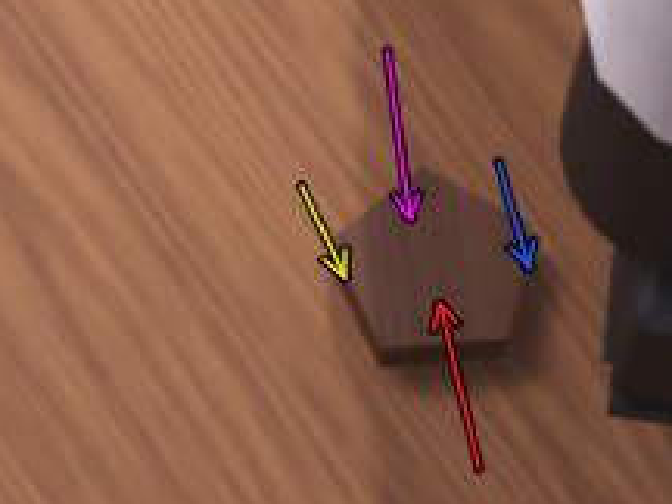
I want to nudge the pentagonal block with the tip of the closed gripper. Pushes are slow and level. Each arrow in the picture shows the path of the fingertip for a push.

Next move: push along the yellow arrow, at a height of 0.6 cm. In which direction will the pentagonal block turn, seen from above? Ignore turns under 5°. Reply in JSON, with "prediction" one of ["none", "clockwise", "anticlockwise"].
{"prediction": "anticlockwise"}
